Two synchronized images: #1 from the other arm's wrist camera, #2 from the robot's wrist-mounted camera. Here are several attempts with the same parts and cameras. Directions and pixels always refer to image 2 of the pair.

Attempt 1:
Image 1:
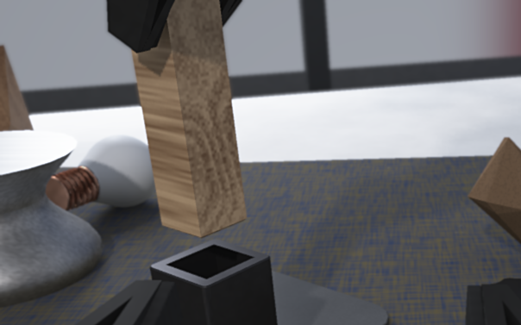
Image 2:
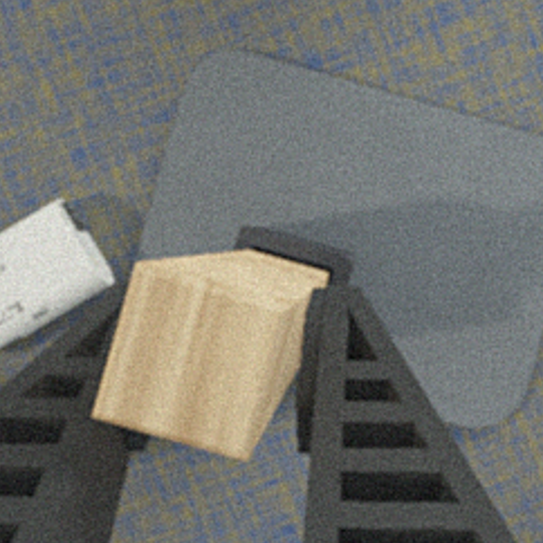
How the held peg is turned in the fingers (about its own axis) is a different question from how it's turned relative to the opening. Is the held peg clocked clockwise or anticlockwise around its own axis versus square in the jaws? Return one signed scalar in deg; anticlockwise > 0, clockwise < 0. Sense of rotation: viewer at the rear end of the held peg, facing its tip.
-16
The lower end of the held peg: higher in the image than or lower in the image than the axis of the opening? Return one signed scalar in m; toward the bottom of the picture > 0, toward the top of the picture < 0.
0.0001
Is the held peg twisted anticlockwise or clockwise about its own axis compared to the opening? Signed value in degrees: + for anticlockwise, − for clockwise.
0
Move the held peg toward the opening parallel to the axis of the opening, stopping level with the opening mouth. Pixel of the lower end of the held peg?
(281, 298)
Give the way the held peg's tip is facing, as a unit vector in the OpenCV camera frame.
[0.01, -0.02, 1.00]

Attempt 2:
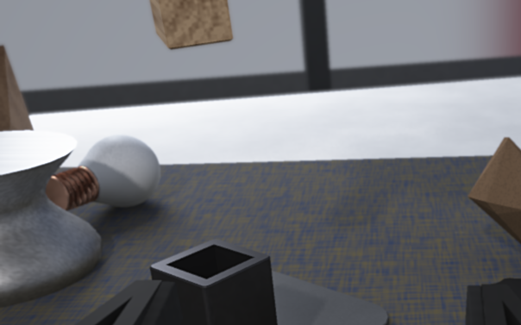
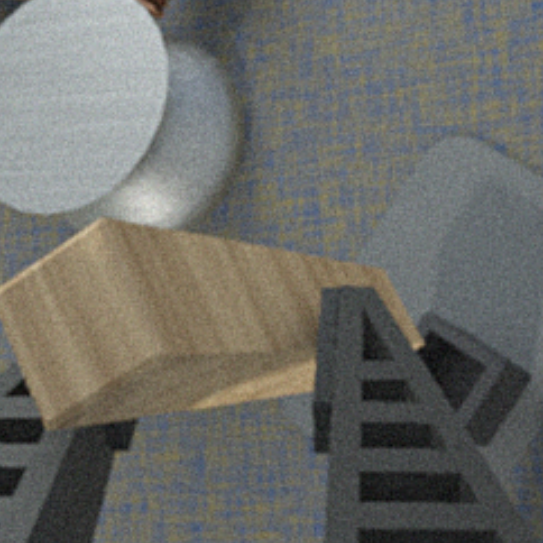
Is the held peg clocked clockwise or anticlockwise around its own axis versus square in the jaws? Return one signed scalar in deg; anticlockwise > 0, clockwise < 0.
30
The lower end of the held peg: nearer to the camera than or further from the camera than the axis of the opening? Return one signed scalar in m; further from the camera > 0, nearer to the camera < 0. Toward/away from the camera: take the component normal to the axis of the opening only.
-0.0009
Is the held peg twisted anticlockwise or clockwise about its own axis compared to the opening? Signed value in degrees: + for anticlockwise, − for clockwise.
-28
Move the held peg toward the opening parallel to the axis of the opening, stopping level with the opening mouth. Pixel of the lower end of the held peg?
(449, 357)
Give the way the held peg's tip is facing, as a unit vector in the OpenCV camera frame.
[0.34, 0.07, 0.94]

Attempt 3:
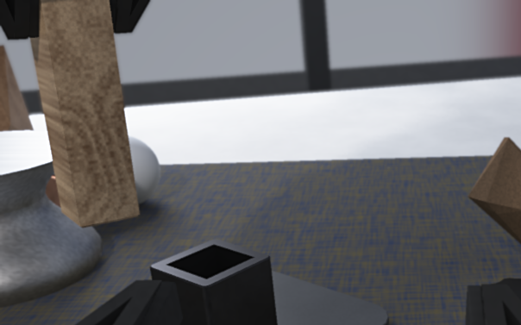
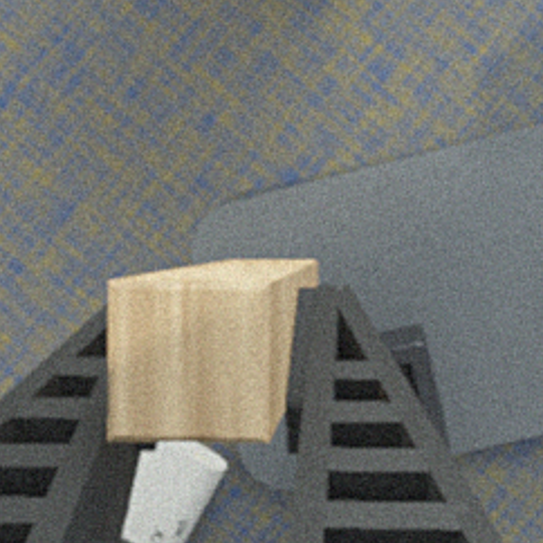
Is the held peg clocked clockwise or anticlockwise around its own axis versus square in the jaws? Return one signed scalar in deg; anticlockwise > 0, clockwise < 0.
0
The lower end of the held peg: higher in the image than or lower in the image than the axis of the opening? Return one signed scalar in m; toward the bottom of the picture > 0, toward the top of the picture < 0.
-0.0227
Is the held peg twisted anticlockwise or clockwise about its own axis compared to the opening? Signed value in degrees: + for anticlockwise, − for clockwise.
-14
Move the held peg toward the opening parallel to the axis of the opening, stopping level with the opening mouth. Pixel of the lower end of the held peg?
(284, 297)
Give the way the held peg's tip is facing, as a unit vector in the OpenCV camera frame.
[0.01, -0.02, 1.00]

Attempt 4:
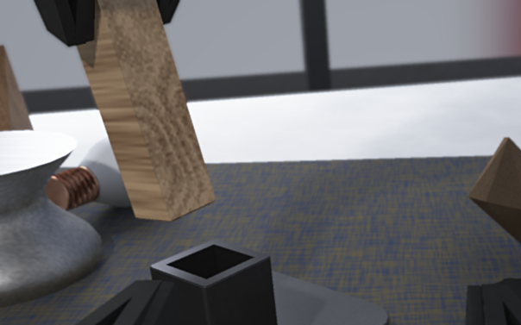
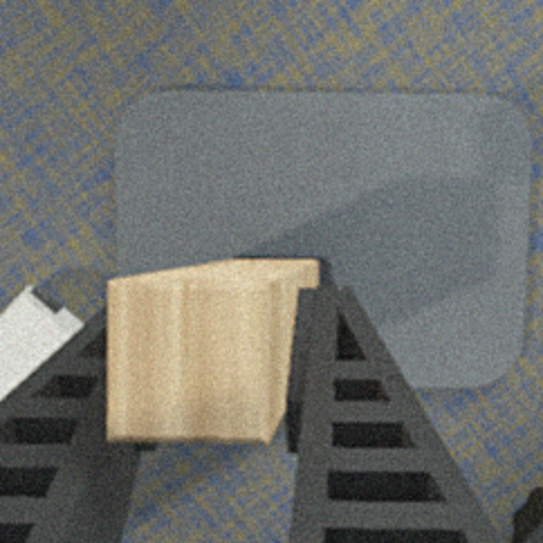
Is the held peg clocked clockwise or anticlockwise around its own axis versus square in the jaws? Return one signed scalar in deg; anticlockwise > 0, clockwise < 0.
0
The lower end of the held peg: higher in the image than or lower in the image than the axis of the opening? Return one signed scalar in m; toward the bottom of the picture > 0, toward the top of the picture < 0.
-0.0111
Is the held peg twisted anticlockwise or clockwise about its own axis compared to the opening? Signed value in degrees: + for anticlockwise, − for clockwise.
0
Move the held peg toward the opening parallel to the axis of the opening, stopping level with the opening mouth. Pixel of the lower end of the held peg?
(276, 289)
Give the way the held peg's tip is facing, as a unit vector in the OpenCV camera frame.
[0.01, -0.02, 1.00]
